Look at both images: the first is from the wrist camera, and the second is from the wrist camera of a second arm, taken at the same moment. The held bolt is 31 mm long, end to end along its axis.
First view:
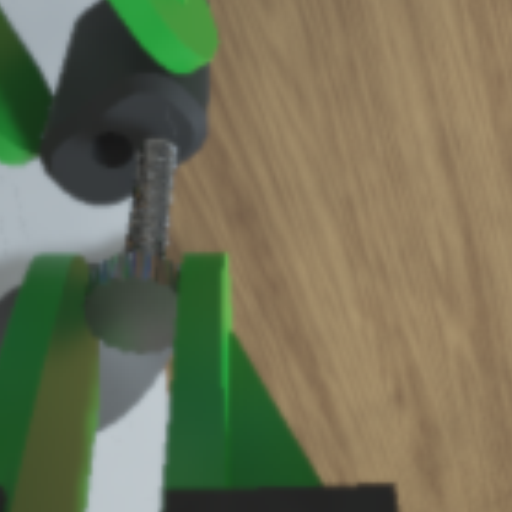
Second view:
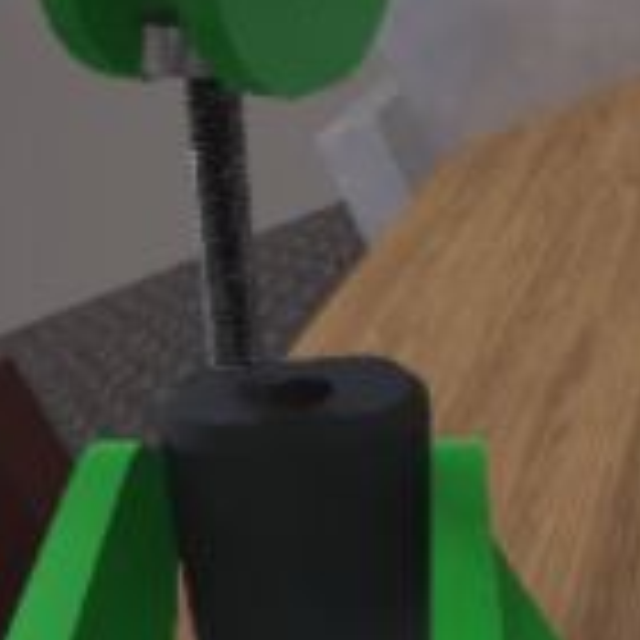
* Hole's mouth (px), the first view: (111, 150)
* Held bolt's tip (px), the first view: (157, 152)
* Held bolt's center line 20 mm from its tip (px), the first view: (145, 249)
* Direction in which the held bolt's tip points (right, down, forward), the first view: [-0.03, -0.50, 0.87]
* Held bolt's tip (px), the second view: (237, 360)
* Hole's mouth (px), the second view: (301, 391)
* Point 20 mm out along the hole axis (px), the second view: (280, 173)
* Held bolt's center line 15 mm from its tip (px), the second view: (222, 202)
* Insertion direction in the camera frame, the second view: [0.04, 0.95, 0.32]
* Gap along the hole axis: 1.9 mm
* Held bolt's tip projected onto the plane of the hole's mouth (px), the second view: (240, 380)
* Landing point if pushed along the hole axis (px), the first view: (158, 144)
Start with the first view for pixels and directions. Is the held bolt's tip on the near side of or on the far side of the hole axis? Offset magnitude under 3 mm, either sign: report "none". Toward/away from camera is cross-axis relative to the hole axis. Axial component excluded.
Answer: none
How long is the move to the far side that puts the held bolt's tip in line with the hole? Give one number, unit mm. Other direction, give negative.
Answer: 2.0
